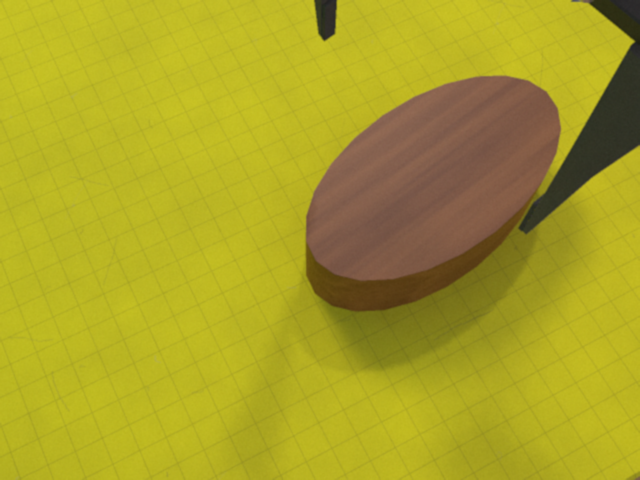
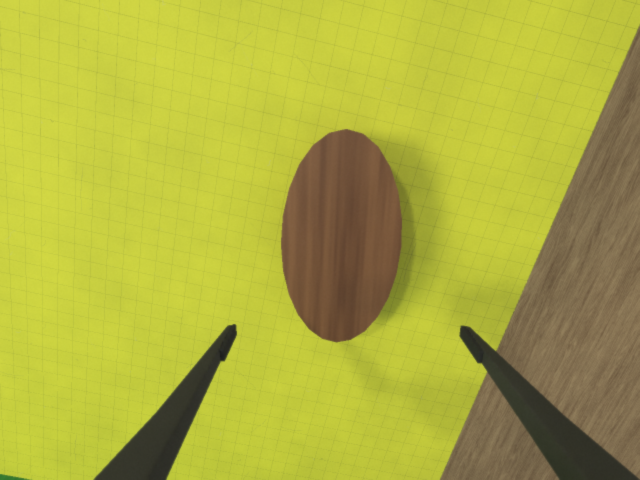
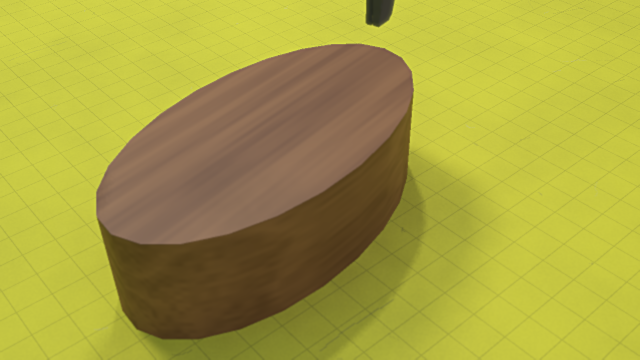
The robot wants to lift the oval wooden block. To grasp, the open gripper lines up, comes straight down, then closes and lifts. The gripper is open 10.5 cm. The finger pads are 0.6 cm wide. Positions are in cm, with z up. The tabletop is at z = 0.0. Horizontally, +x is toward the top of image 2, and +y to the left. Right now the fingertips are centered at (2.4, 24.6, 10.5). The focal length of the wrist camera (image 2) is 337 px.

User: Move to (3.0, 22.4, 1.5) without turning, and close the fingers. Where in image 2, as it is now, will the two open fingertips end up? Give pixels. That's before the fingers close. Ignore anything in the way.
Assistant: (297, 255) and (443, 255)

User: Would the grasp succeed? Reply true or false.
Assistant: false

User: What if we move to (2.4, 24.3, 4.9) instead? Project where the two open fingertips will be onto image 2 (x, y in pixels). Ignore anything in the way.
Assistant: (264, 282) and (431, 282)

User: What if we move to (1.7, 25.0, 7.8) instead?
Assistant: (243, 314) and (432, 315)

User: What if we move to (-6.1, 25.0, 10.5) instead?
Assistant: (240, 467) and (433, 469)

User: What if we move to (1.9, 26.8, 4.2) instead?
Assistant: (228, 284) and (388, 285)
